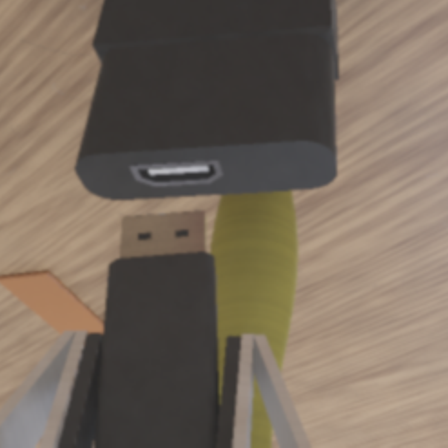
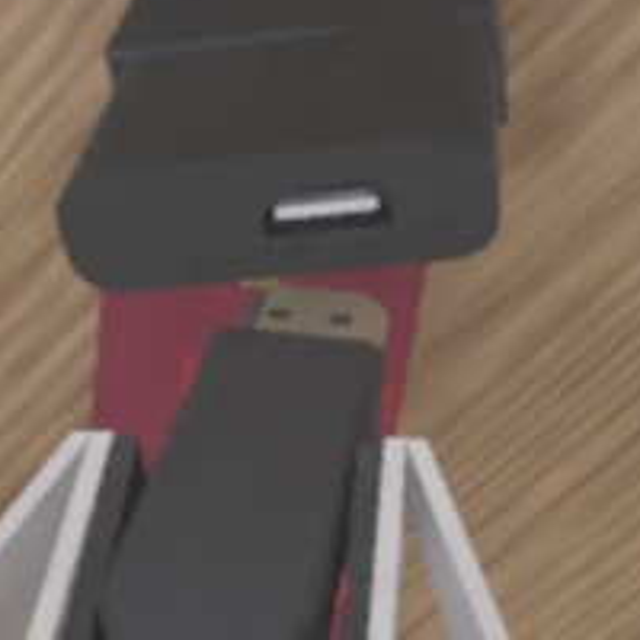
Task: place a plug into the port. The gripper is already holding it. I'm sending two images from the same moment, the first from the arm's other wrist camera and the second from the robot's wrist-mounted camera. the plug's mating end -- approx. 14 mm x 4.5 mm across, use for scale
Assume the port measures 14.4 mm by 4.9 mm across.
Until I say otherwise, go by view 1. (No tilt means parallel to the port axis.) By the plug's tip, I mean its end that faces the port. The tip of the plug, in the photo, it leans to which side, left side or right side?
left

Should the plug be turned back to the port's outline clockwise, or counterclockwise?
counterclockwise

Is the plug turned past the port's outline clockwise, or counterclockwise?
clockwise

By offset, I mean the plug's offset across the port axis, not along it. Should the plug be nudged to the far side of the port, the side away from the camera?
Yes

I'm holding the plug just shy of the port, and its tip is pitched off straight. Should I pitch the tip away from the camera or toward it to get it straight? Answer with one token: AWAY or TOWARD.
TOWARD

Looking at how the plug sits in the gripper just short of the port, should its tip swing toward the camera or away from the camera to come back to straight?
Its tip should swing 2° toward the camera.

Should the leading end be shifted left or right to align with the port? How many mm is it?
1 mm right

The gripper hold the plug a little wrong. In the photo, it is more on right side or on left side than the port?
Left side
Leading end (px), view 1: (164, 219)
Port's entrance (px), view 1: (178, 174)
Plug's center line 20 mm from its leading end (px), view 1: (162, 333)
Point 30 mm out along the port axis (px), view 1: (155, 335)
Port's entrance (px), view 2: (325, 212)
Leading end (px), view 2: (320, 305)
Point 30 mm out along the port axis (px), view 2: (288, 417)
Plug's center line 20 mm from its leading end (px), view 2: (269, 458)
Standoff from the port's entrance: 11 mm
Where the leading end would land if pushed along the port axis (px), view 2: (331, 237)
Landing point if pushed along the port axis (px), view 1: (173, 164)

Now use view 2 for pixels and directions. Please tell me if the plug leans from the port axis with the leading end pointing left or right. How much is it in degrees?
6 degrees right

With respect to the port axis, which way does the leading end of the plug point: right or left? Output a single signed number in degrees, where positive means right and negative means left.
6
